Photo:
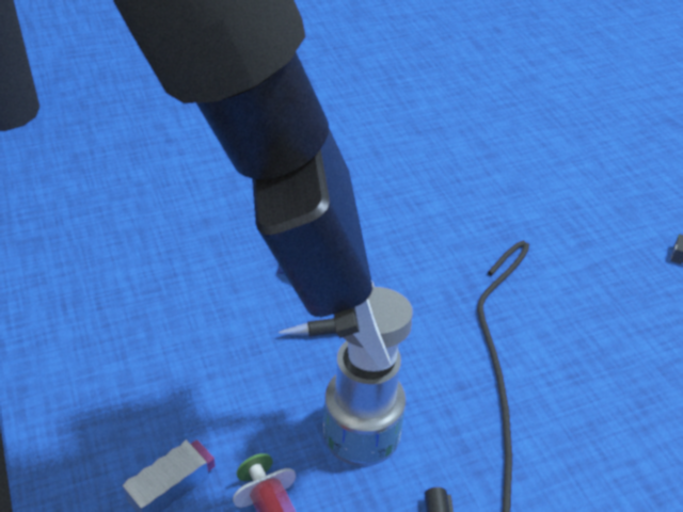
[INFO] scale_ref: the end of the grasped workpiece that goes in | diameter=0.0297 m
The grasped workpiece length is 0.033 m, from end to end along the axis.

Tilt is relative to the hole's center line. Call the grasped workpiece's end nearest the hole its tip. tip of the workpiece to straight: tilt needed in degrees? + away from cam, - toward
+11°

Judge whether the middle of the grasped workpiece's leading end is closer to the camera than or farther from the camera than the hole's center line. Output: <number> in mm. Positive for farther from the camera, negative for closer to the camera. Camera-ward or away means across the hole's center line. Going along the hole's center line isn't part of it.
-5.0

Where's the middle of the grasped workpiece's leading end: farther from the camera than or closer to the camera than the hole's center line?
closer
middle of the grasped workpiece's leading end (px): [372, 355]
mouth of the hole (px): [369, 358]
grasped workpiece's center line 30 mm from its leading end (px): [374, 312]
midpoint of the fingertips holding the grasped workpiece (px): [378, 327]
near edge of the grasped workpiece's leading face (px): [371, 370]
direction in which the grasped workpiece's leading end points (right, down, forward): [-0.01, 0.83, 0.56]
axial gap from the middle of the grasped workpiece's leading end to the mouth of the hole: 9.7 mm
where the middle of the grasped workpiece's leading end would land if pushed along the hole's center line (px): [371, 365]
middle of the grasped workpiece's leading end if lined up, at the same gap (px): [370, 347]
